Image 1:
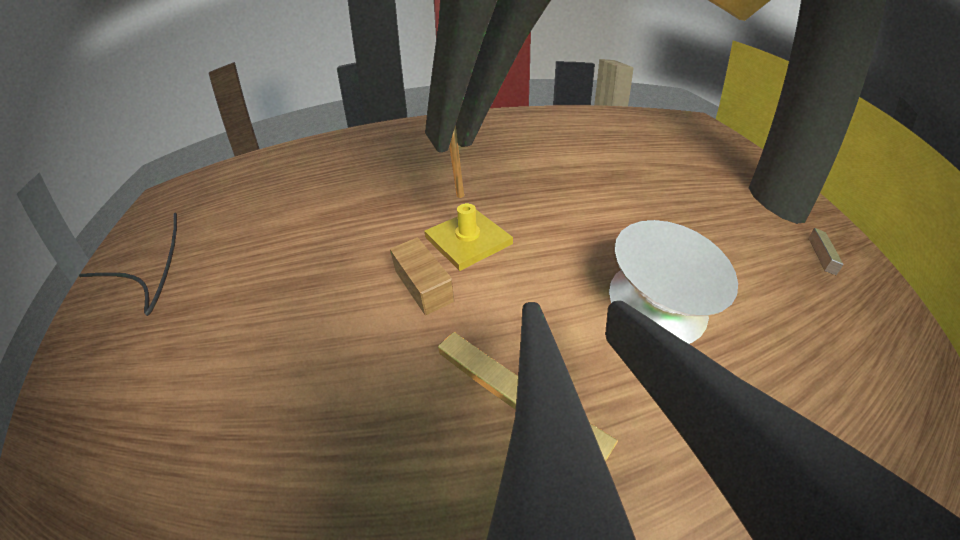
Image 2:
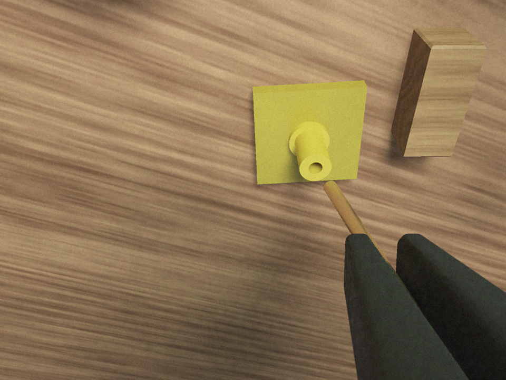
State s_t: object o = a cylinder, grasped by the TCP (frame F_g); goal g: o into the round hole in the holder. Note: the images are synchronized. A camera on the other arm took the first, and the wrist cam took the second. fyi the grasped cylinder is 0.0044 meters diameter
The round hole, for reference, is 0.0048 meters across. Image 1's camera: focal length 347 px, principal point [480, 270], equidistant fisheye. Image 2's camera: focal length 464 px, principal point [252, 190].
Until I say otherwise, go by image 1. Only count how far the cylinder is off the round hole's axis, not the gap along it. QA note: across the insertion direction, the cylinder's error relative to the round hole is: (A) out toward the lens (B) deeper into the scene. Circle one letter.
A
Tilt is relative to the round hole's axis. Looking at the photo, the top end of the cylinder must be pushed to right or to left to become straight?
right
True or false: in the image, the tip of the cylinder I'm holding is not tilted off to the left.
True
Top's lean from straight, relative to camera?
11° toward the camera.
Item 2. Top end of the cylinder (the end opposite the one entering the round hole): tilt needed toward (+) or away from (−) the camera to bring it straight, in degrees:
-11°
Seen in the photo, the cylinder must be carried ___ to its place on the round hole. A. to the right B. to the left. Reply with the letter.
A
